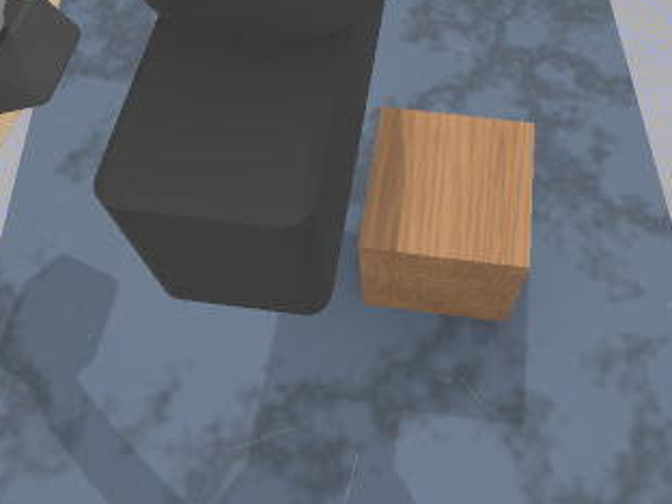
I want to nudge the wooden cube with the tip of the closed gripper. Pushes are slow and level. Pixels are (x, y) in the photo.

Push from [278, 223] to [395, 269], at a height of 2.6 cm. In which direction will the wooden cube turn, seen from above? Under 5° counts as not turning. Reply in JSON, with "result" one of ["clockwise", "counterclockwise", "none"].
{"result": "counterclockwise"}
